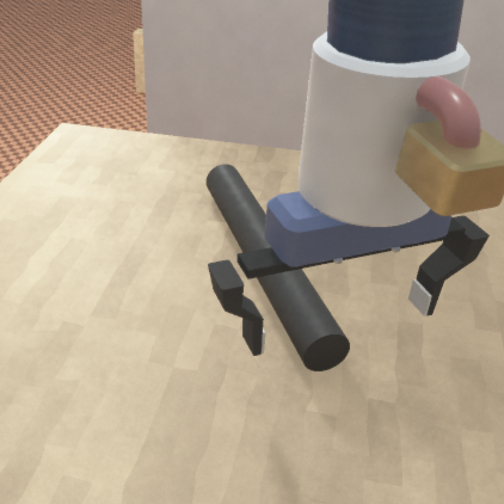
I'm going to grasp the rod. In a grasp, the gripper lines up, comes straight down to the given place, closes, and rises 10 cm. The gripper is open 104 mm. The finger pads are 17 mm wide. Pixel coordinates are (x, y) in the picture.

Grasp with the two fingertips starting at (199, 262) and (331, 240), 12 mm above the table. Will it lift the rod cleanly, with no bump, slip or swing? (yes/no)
yes
